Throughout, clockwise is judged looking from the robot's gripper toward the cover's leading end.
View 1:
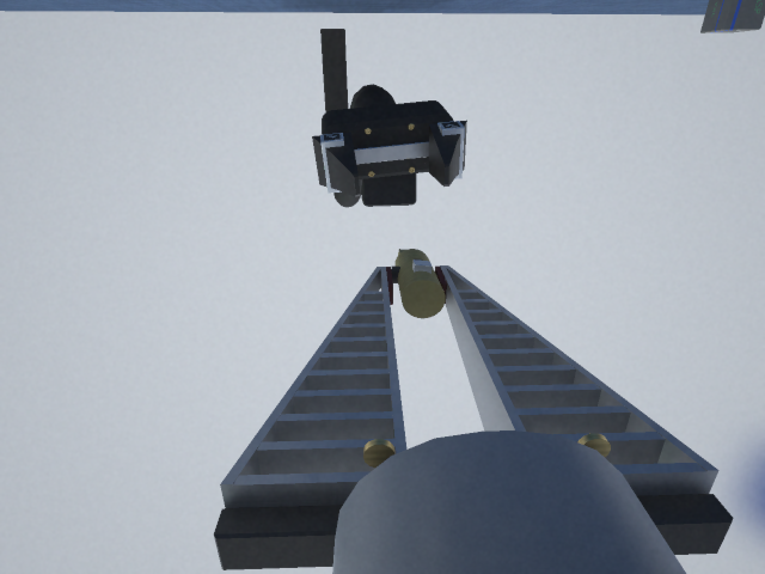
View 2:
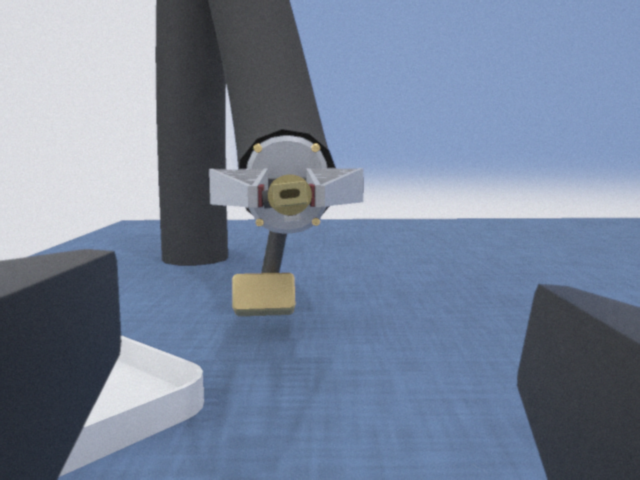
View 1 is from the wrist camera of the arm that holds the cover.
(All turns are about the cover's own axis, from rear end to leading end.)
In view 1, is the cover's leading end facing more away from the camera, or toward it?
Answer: away
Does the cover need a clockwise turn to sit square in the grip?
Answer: no
